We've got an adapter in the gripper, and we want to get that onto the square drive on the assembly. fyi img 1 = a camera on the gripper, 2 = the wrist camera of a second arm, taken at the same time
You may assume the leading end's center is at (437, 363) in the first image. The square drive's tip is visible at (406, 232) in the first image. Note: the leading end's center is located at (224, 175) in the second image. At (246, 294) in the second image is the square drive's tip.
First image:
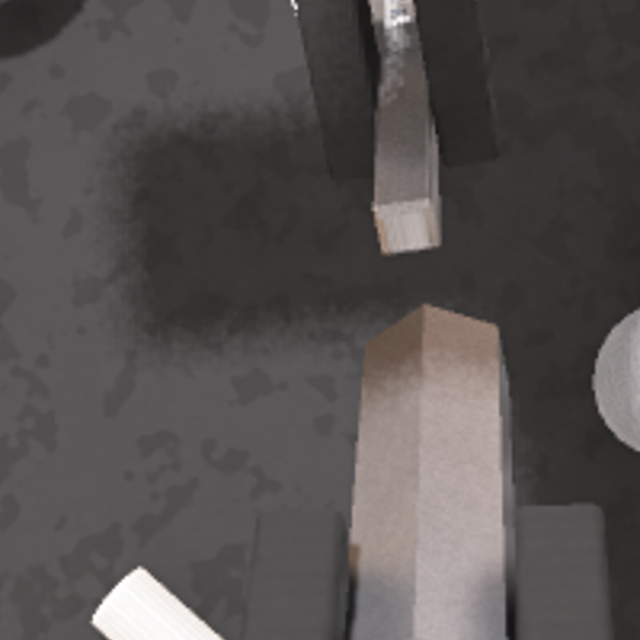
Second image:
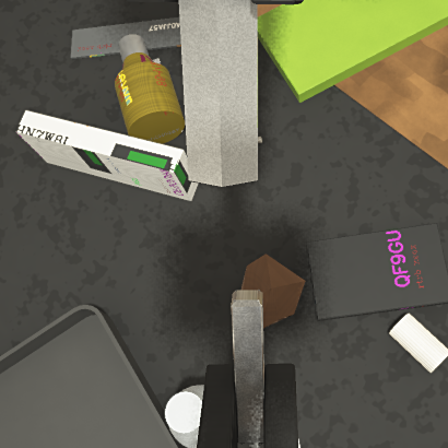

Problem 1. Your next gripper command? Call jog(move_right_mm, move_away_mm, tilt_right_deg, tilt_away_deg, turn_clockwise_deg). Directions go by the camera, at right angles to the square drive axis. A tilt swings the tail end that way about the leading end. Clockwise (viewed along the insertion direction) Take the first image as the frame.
jog(-3.0, 2.2, 1, 0, 1)
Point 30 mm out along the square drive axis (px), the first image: (405, 409)
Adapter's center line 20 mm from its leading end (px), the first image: (435, 506)
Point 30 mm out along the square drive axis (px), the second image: (241, 152)
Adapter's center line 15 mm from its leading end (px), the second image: (222, 93)
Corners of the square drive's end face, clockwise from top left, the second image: (234, 289), (259, 288), (259, 300), (233, 301)
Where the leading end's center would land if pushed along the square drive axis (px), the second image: (230, 299)
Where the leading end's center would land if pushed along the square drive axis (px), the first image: (435, 214)
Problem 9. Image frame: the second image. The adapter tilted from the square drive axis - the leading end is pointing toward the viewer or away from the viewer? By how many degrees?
Away, 1°
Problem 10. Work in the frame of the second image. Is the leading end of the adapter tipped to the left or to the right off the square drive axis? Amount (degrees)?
Left, 1°
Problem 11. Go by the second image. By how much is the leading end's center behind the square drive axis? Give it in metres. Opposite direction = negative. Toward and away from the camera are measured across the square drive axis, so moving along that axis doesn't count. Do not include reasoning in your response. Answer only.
-0.0015
